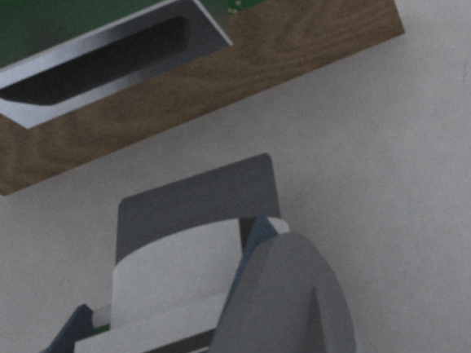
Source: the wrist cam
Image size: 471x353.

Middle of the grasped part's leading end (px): [199, 179]
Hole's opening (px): [102, 66]
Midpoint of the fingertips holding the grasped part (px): [211, 309]
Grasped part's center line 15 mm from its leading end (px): [203, 253]
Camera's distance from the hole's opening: 9.2 cm
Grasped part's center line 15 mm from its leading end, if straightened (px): [204, 253]
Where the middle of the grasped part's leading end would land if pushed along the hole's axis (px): [197, 144]
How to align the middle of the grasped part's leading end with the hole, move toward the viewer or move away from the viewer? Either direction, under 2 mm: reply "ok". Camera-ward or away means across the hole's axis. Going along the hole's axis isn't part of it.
Toward
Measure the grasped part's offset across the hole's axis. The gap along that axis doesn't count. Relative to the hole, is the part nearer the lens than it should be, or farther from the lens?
Farther
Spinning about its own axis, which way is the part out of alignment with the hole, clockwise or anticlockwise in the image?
It's out clockwise.
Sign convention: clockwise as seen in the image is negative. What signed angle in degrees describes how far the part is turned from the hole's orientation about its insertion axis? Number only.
-7
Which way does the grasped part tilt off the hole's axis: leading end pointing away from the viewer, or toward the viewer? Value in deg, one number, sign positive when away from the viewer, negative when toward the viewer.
0
